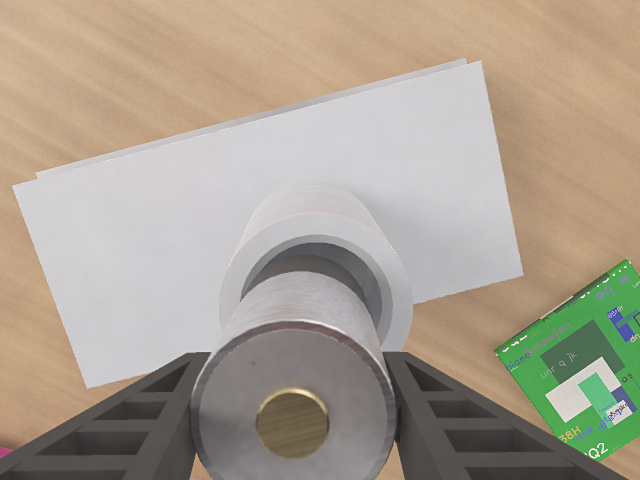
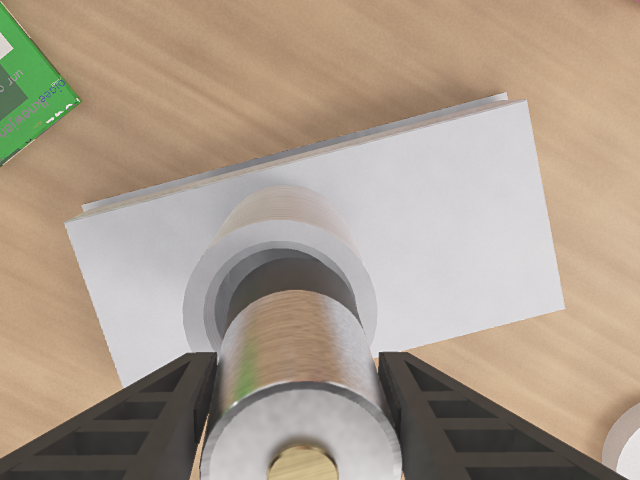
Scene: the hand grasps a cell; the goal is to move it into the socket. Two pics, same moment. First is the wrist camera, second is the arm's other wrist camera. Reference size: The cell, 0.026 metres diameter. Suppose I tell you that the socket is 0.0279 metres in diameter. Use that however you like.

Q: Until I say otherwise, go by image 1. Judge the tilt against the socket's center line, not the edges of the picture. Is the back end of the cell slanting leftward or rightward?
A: It slants leftward.

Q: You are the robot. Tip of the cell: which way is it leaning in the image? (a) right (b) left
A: a

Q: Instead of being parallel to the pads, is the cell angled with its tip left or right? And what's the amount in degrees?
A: Right, 2 degrees

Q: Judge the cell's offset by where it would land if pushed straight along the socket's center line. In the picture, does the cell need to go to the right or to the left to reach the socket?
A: It needs to go to the right.

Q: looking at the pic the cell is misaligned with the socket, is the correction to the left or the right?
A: to the right

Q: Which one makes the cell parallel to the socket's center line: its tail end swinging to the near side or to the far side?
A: Far side

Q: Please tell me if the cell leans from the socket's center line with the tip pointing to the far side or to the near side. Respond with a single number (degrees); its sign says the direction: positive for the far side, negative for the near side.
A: 4

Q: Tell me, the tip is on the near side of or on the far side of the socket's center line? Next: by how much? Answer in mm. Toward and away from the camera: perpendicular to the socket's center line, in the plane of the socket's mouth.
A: Far side, 0.4 mm
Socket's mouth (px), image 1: x=316, y=309
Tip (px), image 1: x=304, y=317
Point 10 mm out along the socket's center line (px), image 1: x=317, y=326
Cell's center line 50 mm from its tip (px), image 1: x=293, y=421
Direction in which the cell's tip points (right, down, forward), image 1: [0.00, -0.14, 0.99]
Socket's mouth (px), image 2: x=280, y=315
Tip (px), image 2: x=292, y=317
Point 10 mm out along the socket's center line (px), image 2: x=279, y=332
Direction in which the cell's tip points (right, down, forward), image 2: [-0.07, -0.28, 0.96]
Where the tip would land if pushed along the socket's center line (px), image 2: x=292, y=313
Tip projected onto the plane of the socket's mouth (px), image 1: x=304, y=312
